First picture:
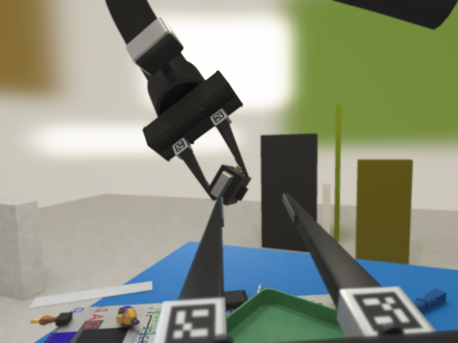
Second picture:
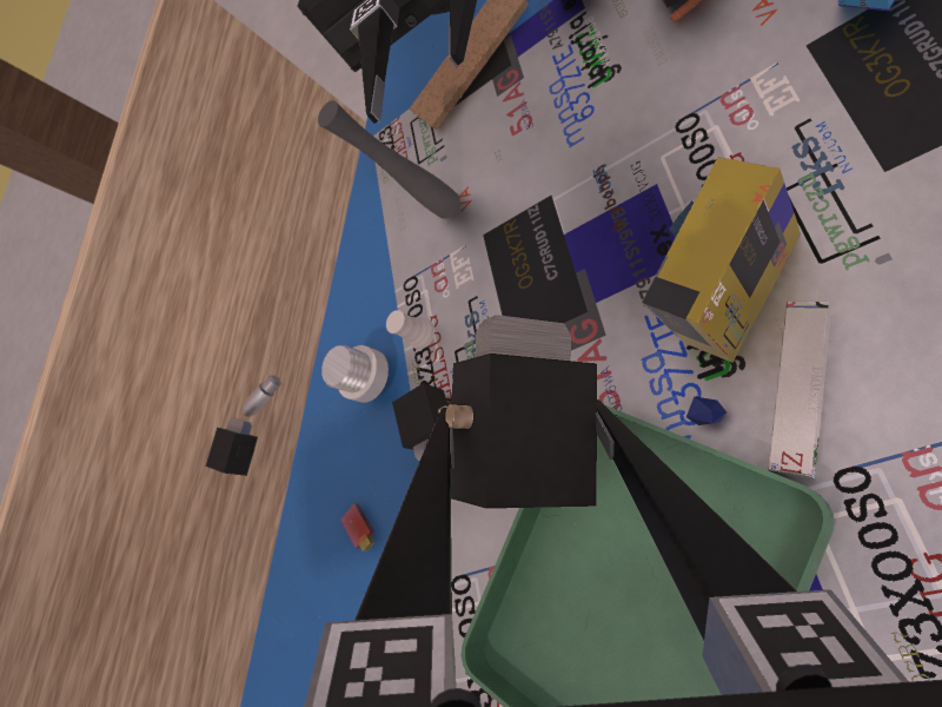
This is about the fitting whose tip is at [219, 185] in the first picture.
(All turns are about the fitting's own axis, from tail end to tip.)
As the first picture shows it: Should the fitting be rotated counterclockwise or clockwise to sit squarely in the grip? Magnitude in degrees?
clockwise, 23.0°

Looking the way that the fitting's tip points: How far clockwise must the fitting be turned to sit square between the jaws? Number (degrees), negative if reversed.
-23.0

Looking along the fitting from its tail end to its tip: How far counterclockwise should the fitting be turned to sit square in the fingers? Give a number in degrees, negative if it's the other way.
23.0
